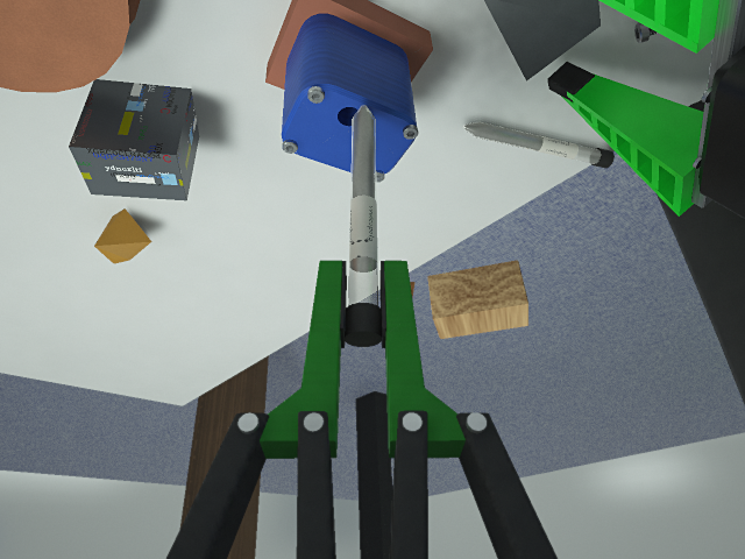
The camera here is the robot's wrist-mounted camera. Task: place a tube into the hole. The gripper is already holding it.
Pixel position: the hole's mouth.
(349, 116)
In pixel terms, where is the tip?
(363, 106)
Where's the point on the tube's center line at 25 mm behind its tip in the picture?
(363, 152)
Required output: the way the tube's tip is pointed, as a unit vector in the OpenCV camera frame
[-0.01, -0.85, 0.53]
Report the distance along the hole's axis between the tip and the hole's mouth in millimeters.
3 mm
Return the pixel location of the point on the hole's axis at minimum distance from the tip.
(349, 120)
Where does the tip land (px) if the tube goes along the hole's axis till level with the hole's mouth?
(363, 102)
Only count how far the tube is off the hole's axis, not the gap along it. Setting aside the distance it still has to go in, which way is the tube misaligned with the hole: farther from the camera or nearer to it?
Nearer
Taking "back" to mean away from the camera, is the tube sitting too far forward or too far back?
too far forward
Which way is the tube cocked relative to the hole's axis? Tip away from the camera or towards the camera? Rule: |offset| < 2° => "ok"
ok
